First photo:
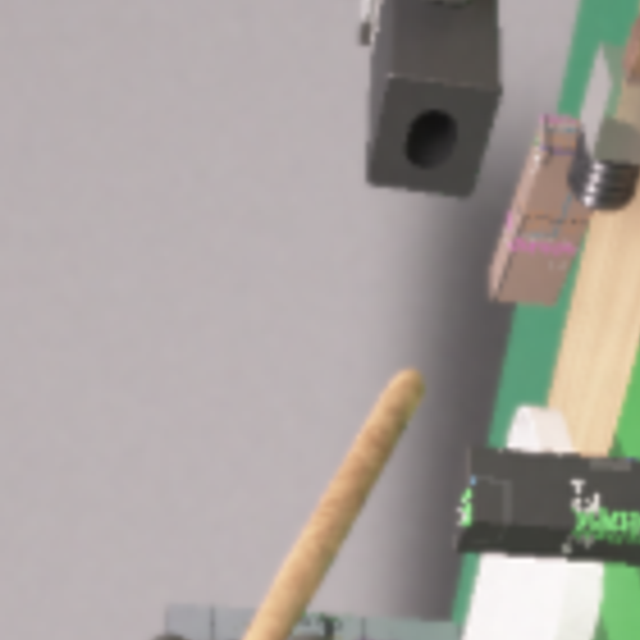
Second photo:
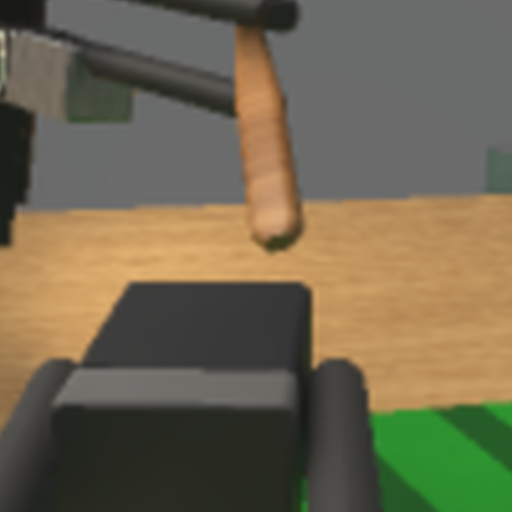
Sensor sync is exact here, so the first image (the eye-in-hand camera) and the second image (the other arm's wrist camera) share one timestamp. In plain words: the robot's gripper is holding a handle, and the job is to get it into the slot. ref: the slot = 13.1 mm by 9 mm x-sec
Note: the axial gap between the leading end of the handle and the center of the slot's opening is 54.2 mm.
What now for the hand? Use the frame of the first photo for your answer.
Swing the handle's rear end 18° right and 12° to the far side, pivoting on its leading end. Roll it 17° counterclockwise, as seen from its rear end. Move the handle 3.2 mm right and 4.0 mm to the near side. Then push it straight in.
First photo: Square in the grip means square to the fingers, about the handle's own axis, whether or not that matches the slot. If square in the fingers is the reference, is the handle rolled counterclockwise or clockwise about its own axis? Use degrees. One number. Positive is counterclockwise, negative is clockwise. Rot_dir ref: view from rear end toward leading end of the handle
-27
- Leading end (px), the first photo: (410, 381)
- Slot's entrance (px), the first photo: (431, 140)
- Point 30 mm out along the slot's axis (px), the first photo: (430, 257)
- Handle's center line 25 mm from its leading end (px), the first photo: (357, 477)
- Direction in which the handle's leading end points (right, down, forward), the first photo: [0.37, -0.69, 0.62]
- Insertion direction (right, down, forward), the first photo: [0.05, -0.86, 0.51]
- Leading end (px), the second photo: (279, 243)
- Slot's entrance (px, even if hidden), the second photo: (219, 356)
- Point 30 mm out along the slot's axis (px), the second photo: (239, 295)
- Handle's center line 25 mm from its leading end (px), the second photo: (268, 167)
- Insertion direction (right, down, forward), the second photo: [-0.05, 0.30, -0.95]
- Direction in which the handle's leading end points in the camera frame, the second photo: [0.09, 0.61, -0.79]
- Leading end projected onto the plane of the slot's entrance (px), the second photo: (253, 339)
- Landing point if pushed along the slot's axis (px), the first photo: (413, 158)
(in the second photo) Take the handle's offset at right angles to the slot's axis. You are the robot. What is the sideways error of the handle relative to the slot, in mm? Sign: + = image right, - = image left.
+3.7 mm
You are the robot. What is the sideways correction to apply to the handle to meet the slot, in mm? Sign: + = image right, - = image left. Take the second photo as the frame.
-3.7 mm
